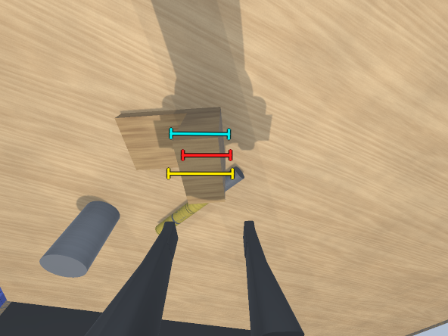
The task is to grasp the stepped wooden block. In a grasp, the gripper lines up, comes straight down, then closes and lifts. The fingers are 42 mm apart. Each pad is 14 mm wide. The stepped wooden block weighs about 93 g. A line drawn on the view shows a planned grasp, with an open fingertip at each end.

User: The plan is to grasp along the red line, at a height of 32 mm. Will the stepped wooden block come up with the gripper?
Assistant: Yes.
